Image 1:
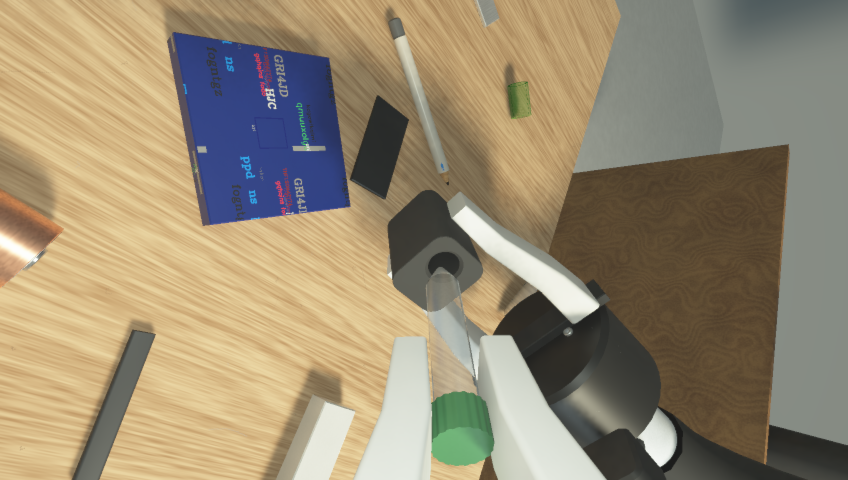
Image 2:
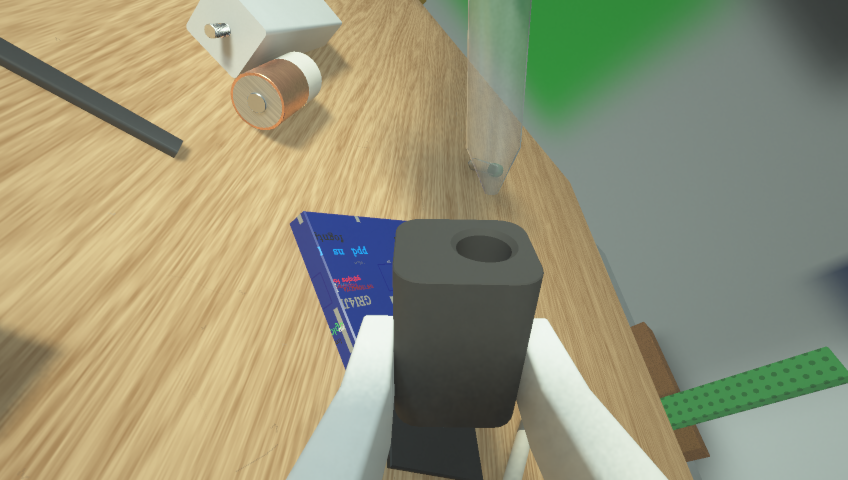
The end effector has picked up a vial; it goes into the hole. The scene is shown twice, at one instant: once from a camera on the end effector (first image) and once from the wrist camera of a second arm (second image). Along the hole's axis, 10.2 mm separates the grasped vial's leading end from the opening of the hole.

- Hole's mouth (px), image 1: [444, 267]
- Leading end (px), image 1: [440, 270]
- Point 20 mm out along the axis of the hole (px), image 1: [453, 297]
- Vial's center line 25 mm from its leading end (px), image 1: [445, 313]
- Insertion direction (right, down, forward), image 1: [-0.11, -0.52, 0.85]
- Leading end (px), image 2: [491, 192]
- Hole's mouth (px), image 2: [484, 244]
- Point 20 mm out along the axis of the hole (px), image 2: [494, 162]
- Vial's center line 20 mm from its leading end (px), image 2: [495, 103]
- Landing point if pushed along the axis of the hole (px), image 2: [486, 230]
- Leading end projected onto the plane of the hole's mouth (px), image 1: [436, 255]

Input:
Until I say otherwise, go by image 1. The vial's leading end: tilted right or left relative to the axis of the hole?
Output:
Right

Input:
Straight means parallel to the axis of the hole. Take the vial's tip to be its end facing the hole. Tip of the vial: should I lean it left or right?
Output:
Left.

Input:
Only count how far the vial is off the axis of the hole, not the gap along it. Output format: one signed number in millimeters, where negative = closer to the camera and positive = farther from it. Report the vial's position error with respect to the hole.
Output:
-6

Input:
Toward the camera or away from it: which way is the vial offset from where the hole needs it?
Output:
Toward

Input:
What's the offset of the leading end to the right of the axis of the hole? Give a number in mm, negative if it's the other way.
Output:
-2

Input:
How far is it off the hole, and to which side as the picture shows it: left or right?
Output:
2 mm to the left

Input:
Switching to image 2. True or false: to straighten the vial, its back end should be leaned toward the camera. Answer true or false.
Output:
true

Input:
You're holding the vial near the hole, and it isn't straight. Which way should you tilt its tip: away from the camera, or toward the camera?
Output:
away
